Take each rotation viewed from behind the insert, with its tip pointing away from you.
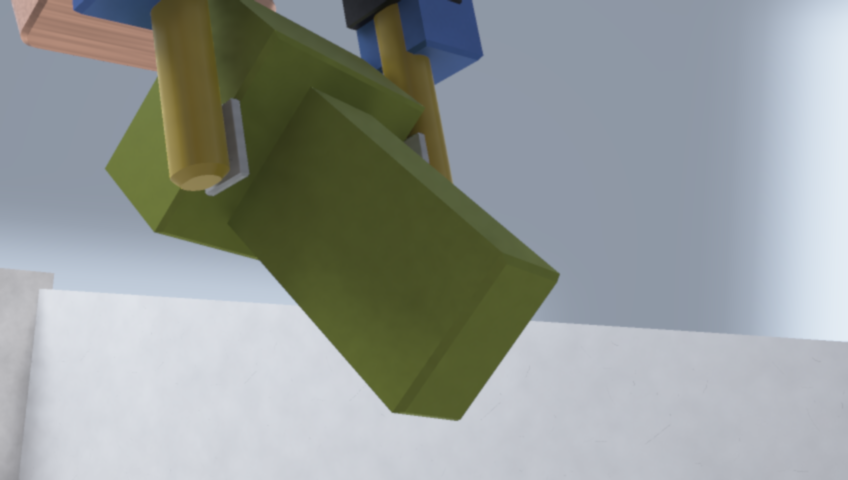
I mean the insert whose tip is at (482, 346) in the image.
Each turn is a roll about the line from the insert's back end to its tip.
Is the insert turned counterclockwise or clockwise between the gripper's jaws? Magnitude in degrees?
Counterclockwise, 11°
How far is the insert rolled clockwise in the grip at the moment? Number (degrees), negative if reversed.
-11
